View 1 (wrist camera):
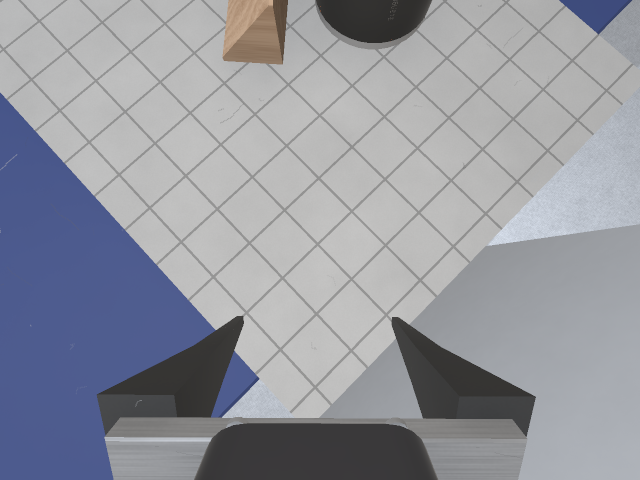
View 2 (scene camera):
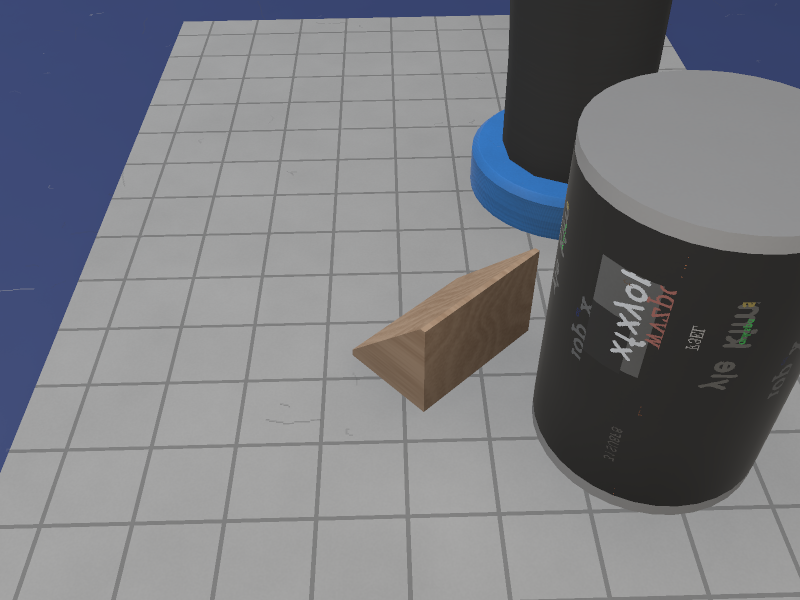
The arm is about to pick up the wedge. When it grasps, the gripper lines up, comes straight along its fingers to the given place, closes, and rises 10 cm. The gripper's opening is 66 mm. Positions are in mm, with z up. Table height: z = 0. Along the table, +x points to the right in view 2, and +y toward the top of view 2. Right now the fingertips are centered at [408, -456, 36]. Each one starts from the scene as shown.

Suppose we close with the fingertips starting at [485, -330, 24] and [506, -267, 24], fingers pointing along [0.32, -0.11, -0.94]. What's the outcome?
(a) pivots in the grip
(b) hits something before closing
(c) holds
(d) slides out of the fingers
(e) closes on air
d

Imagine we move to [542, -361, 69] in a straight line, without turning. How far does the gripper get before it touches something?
All the way

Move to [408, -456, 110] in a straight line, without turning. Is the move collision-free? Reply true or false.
true
